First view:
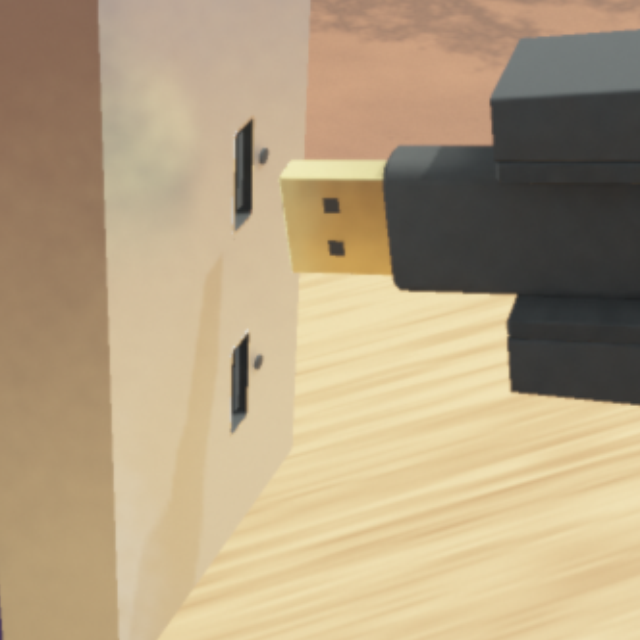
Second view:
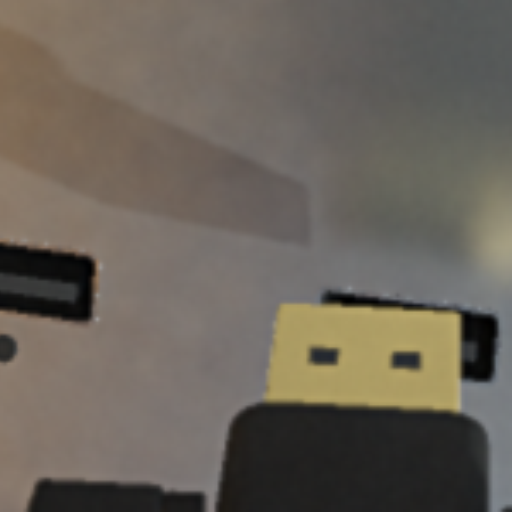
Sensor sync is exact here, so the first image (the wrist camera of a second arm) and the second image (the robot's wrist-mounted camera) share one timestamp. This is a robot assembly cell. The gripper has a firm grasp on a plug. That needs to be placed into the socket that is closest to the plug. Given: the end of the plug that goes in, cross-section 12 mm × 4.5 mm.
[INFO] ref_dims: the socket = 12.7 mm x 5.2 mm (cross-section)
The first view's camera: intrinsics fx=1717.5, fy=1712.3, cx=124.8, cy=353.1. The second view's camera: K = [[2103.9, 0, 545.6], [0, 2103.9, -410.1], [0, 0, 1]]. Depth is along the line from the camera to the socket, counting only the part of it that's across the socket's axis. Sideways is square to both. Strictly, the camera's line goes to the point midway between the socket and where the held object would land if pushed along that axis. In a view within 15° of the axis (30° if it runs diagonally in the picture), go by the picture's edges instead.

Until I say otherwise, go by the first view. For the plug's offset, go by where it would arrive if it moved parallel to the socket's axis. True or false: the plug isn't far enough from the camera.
True
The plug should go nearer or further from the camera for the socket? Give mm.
Further, 2.5 mm.
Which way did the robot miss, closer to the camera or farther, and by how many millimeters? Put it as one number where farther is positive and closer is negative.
-2.5 mm
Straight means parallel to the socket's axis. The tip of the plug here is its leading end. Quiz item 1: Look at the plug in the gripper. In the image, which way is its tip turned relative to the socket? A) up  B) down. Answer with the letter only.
B
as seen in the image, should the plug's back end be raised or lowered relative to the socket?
it should be lowered.
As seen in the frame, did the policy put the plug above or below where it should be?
Below
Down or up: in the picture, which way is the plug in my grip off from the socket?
down
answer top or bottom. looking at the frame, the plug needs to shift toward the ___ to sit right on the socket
top
